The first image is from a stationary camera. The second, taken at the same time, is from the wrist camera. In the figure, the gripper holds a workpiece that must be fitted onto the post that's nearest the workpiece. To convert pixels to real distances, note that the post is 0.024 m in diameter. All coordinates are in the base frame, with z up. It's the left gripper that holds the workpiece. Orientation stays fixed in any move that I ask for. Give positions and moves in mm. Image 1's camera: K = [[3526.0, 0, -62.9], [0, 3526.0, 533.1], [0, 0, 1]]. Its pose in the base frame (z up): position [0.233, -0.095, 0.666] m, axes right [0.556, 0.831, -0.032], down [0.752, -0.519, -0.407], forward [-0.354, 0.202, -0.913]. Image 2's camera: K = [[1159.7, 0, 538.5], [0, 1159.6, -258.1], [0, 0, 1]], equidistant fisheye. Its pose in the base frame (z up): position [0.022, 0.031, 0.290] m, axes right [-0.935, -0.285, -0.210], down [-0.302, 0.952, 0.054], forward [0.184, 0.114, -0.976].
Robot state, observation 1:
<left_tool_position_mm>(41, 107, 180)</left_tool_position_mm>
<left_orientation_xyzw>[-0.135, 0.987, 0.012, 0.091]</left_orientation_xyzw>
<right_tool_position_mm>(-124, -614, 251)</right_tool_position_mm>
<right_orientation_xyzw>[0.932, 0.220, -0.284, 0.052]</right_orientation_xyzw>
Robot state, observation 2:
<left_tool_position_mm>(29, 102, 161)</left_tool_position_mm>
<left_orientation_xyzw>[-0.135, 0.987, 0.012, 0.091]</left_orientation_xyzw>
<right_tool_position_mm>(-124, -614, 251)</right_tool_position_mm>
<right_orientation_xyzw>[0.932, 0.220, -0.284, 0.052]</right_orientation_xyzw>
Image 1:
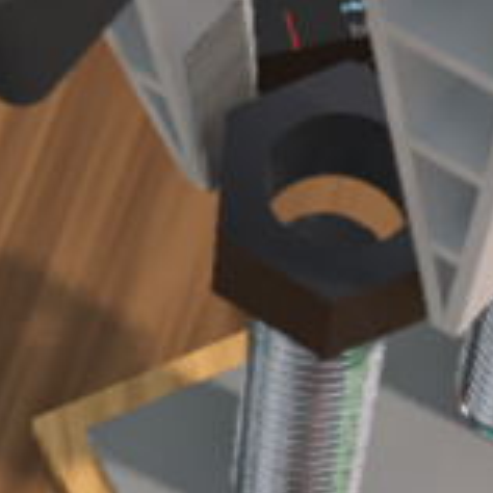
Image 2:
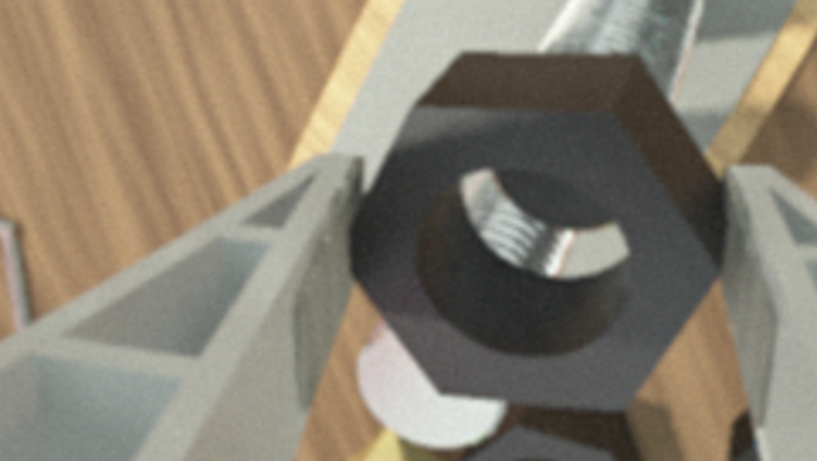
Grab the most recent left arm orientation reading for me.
[-0.135, 0.987, 0.012, 0.091]
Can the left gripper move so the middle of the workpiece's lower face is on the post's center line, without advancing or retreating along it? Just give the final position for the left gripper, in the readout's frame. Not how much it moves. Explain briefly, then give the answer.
Now at (29, 102, 161)
Move by (0, -1, 0)
x: 29 + 0 = 29
y: 102 - 1 = 101
z: 161 + 0 = 161
So: (29, 101, 161)
